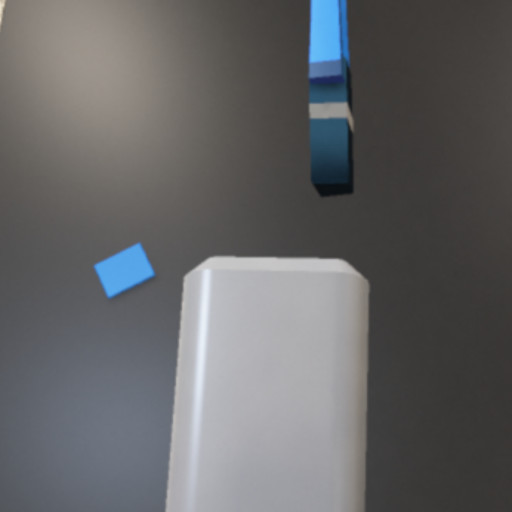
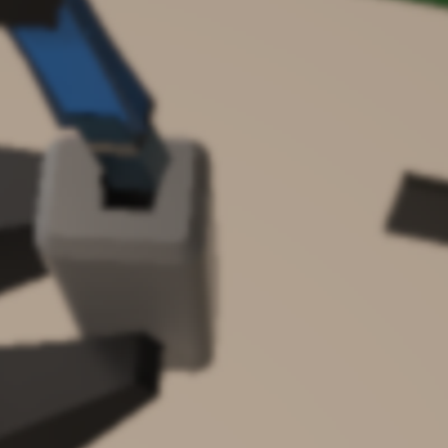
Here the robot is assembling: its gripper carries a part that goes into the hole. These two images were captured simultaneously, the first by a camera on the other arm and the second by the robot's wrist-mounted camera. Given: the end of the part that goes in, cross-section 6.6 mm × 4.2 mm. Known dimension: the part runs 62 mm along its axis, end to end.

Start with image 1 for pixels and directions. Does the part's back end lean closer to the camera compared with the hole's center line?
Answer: yes

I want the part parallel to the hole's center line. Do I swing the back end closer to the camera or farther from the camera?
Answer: farther

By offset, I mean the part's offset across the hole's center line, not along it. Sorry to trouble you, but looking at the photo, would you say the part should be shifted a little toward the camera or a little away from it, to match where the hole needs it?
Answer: toward

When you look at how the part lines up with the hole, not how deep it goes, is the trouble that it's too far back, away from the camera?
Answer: Yes

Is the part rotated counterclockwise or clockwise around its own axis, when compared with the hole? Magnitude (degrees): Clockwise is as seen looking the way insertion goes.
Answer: clockwise, 8.0°

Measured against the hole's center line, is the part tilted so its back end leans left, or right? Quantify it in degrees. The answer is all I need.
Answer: left, 3.1°
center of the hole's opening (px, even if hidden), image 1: (287, 289)
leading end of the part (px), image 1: (333, 189)
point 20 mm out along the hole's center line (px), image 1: (295, 126)
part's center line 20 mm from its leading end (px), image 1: (330, 24)
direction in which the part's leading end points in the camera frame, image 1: [0.02, 1.00, -0.05]
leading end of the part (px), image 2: (140, 173)
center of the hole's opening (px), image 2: (129, 192)
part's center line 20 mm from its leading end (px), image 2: (78, 67)
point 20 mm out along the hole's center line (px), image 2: (108, 107)
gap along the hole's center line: 14 mm
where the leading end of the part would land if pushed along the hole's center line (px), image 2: (151, 226)
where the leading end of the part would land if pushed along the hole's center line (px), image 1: (330, 298)
